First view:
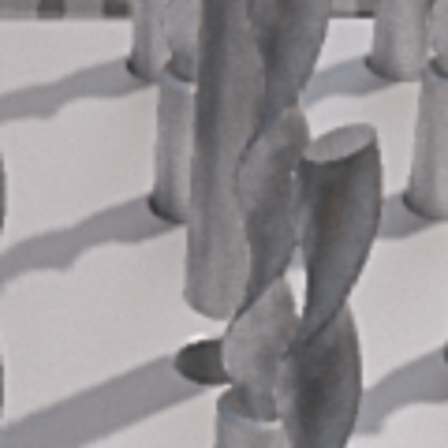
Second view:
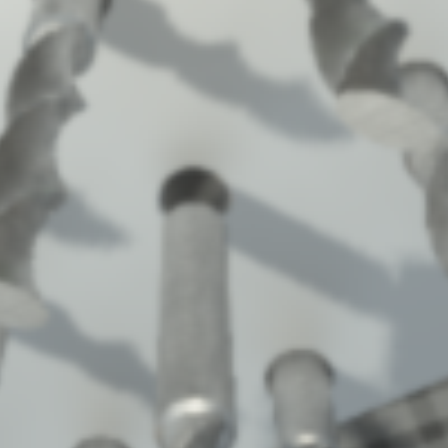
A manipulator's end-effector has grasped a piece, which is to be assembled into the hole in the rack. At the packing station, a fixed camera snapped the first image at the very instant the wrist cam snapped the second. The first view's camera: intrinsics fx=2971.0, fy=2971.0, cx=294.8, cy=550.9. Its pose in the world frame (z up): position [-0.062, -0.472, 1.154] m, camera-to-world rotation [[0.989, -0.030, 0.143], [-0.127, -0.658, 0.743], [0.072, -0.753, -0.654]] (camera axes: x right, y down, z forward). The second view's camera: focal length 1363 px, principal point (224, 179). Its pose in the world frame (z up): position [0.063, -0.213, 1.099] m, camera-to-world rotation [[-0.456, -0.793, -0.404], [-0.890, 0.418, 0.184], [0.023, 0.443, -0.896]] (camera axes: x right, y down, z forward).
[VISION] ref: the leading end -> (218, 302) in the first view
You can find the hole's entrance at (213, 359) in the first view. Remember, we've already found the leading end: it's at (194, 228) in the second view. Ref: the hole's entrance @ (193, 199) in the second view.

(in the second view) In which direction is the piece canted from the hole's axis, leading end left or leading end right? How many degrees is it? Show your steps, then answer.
Leading end at (194, 228)
30 mm back along its center line: (195, 347)
If it were straight, that would be at (194, 347)
The difference has a component of 0.3 px right
At about 8.33 px/mm, that's 0.3 / 8.33 = 0.0 mm
Its back end leans asin(0.0 / 30) = 0° that way
=> 0°
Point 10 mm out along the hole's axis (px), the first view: (217, 296)
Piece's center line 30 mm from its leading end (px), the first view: (232, 99)
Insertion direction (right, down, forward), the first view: [-0.07, 0.75, 0.65]
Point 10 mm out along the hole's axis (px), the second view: (194, 232)
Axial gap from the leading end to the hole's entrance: 9.2 mm
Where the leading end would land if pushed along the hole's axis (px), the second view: (193, 198)
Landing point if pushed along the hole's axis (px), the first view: (214, 360)
